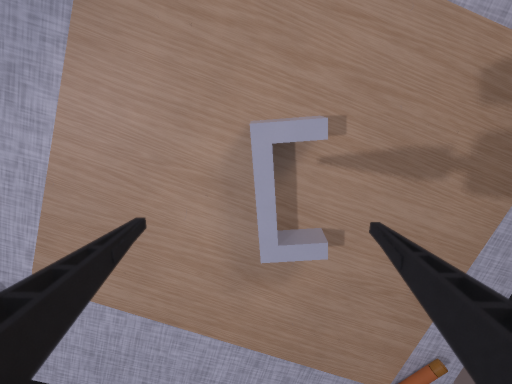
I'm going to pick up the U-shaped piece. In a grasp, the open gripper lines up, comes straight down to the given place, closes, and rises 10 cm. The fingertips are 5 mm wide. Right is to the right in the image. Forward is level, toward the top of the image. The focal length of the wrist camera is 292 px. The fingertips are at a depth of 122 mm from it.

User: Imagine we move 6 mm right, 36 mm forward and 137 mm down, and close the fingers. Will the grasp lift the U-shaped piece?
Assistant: No

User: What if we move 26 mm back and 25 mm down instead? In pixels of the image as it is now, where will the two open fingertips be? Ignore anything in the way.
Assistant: [169, 248] and [345, 251]

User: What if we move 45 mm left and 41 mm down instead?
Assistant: [93, 192] and [261, 195]

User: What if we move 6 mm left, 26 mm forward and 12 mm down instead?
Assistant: [134, 154] and [352, 158]

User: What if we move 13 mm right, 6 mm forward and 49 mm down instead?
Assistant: [198, 178] and [362, 181]

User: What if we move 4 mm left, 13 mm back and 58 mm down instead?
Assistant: [177, 204] and [327, 207]

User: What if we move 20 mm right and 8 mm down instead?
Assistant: [198, 215] and [408, 219]

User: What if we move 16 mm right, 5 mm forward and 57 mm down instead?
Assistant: [207, 176] and [362, 179]
